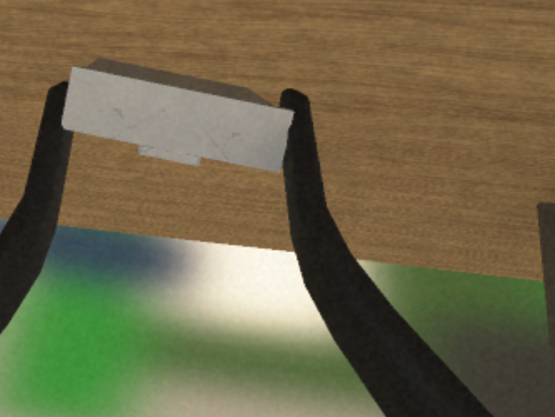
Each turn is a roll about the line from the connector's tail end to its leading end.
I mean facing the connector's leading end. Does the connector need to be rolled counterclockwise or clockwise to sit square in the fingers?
clockwise
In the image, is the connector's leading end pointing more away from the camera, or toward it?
away
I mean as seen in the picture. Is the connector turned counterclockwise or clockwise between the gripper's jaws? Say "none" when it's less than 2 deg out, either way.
clockwise
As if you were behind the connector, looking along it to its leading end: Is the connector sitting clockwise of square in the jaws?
yes
